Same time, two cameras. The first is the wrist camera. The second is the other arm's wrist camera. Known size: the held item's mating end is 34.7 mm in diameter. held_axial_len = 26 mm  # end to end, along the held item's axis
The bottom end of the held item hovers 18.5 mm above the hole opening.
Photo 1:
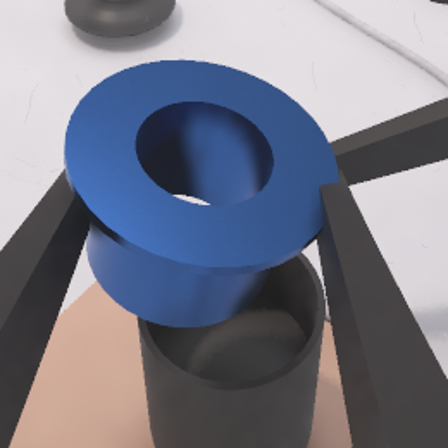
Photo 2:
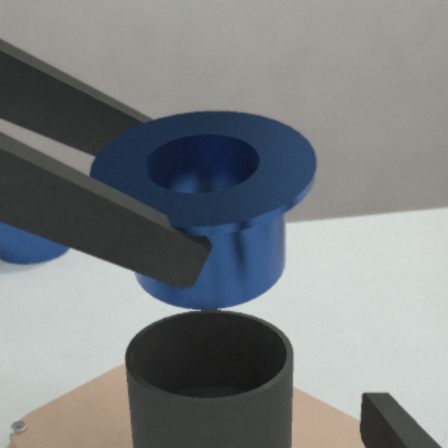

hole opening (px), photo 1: (231, 299)
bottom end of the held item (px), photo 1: (179, 244)
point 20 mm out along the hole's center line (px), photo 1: (231, 235)
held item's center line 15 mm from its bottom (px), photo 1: (194, 191)
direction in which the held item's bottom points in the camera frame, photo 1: [-0.22, 0.78, 0.58]
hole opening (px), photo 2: (208, 351)
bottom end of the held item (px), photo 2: (209, 259)
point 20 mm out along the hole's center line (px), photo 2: (206, 272)
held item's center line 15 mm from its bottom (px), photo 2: (205, 204)
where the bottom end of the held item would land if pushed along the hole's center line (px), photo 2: (211, 328)
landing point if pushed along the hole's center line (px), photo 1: (182, 302)

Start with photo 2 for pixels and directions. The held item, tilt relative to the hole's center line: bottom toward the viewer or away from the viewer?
away

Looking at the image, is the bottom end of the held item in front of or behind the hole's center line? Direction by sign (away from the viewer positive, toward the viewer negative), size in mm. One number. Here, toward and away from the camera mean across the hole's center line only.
9.7
